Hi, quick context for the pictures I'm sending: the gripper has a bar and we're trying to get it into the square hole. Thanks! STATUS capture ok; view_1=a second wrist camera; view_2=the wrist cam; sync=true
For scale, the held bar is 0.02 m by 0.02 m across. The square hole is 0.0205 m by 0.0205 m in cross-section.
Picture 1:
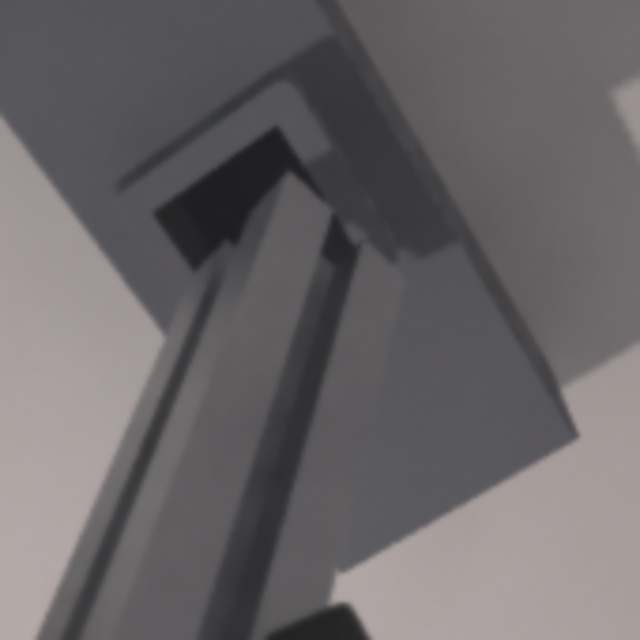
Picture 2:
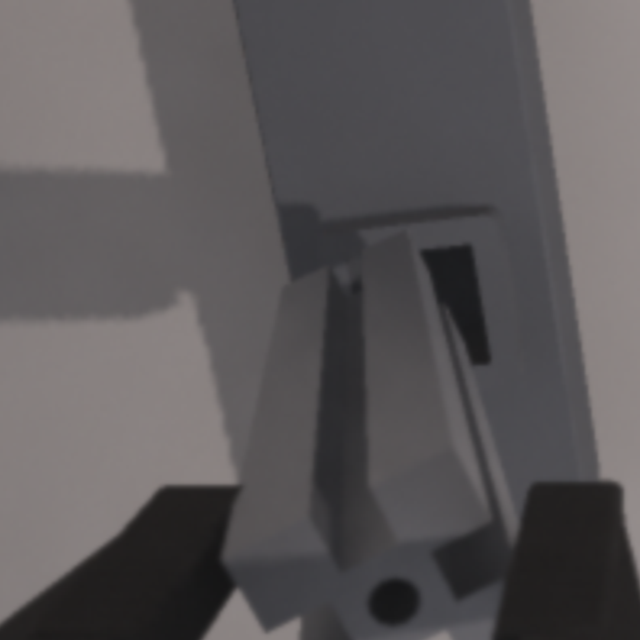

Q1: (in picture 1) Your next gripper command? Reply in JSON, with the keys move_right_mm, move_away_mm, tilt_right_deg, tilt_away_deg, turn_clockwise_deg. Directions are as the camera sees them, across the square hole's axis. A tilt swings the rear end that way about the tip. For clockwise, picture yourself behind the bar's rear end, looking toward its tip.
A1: {"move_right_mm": -5.1, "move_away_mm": -1.7, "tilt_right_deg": 12, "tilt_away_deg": -8, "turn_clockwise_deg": 16}
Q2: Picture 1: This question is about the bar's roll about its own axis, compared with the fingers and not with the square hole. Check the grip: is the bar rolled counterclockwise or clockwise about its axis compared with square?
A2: counterclockwise
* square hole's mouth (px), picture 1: (256, 233)
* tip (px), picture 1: (297, 276)
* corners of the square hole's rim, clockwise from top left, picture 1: (151, 212), (277, 124), (359, 252), (236, 333)
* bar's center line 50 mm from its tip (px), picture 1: (222, 502)
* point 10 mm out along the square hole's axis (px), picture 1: (256, 258)
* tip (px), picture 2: (375, 315)
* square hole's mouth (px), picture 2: (419, 311)
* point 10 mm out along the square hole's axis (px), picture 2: (407, 331)
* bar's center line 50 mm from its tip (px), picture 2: (382, 425)
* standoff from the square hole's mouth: 13 mm
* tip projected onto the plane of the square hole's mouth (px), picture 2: (393, 291)
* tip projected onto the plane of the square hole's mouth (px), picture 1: (294, 242)
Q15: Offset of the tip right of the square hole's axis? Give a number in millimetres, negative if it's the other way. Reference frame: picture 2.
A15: -4
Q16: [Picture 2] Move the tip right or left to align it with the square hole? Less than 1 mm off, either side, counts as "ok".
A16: right
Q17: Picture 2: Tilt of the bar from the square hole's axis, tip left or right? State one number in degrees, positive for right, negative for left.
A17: -14
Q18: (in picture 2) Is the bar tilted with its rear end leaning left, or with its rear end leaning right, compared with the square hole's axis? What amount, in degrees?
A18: right, 14 degrees
